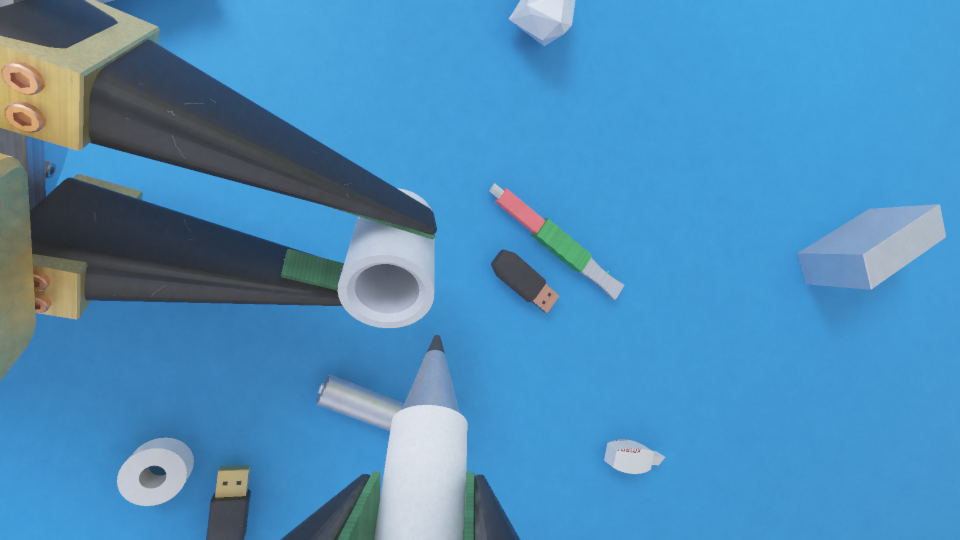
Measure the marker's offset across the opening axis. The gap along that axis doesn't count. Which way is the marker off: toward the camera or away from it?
Toward the camera, 3.1 mm.

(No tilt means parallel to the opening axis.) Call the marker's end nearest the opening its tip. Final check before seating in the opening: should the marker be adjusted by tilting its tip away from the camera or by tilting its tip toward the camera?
It should be adjusted by tilting its tip 8° away from the camera.

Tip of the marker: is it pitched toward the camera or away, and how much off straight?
Toward, 8°

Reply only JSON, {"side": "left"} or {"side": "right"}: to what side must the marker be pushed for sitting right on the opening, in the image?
{"side": "left"}

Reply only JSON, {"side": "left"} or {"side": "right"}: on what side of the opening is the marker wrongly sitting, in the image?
{"side": "right"}

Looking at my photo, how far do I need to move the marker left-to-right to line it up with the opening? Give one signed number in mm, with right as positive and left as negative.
-15.0 mm

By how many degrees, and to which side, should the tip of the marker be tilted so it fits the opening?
3° to the left

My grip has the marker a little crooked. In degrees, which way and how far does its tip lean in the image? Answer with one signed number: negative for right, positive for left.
-3°
